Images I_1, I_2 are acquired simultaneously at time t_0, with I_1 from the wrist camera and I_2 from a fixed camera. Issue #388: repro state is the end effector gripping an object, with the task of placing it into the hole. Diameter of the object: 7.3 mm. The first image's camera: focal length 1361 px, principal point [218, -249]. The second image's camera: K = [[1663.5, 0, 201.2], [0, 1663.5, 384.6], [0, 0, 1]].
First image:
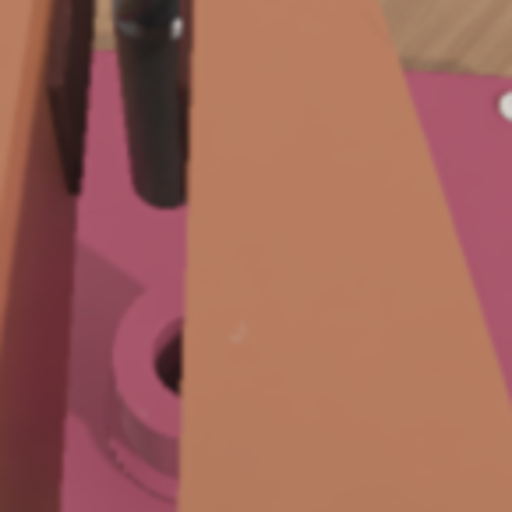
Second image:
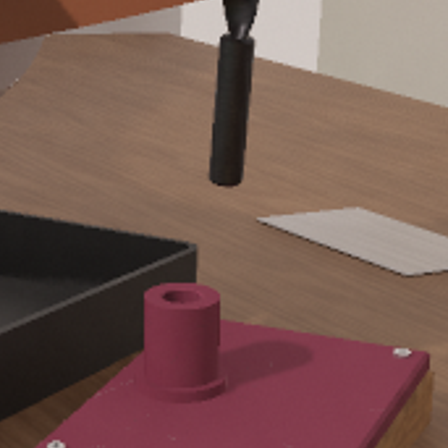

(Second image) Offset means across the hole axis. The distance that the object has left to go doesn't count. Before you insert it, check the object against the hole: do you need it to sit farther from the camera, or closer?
Farther

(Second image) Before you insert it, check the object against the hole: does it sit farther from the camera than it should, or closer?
Closer

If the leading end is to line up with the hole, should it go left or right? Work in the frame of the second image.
Left

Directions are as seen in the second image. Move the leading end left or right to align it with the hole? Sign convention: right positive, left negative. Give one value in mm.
-9
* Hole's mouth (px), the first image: [190, 354]
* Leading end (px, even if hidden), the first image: [168, 177]
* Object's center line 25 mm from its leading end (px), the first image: [158, 39]
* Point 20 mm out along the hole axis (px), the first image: [188, 290]
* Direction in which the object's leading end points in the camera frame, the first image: [0.01, 0.69, 0.72]
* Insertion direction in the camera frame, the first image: [-0.01, 0.64, 0.77]
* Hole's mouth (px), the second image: [182, 295]
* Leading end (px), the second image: [225, 182]
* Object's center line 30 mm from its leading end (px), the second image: [237, 42]
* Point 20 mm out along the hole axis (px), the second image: [182, 208]
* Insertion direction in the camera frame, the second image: [-0.01, 0.91, 0.41]
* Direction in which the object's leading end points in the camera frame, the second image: [-0.08, 0.91, 0.41]
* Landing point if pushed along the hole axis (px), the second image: [223, 297]
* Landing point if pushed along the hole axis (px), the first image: [173, 272]
